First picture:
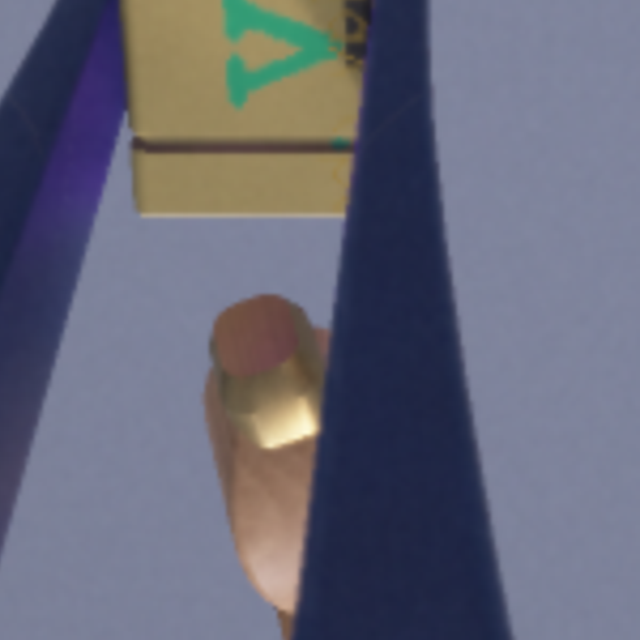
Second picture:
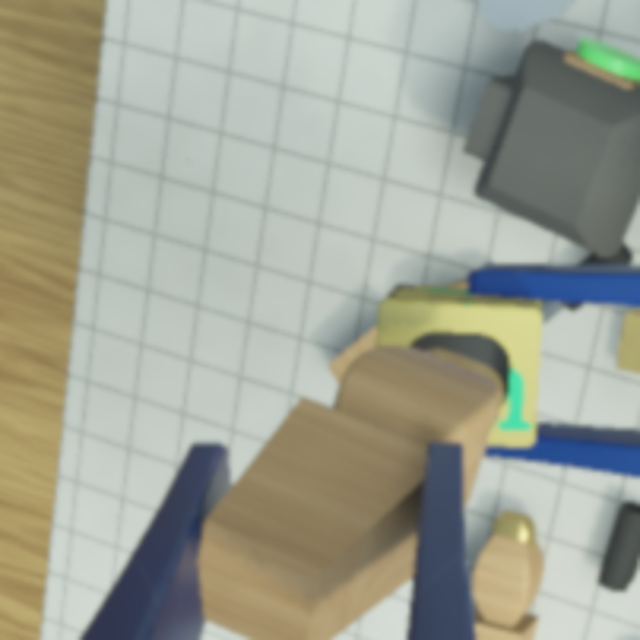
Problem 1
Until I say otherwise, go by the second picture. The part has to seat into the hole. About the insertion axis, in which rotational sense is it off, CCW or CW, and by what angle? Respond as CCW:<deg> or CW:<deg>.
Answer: CW:14
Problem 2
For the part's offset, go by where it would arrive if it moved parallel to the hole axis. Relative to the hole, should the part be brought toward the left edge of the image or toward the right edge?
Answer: It should be brought toward the left edge.
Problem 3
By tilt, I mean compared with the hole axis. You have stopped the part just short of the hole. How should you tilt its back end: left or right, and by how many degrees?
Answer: Right, 18°
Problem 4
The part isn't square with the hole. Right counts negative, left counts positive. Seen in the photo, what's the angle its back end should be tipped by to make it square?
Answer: -18°
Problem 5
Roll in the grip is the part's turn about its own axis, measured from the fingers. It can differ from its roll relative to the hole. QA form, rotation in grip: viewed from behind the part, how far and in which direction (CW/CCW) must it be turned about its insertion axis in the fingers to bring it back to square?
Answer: 16° CCW
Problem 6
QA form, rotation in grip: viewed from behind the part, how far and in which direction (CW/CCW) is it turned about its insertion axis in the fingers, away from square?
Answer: 16° CW
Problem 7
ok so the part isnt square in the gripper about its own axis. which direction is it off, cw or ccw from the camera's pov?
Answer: cw
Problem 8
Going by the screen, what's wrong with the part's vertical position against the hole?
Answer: It's high
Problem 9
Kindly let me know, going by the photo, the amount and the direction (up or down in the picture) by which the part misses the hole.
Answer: Up, 2.0 mm
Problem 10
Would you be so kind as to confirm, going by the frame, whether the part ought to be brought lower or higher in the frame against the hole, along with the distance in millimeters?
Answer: Lower, 2.0 mm
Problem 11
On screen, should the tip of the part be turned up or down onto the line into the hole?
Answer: down
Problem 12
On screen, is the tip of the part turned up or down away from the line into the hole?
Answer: up
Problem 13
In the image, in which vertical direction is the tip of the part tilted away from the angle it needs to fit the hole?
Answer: Up
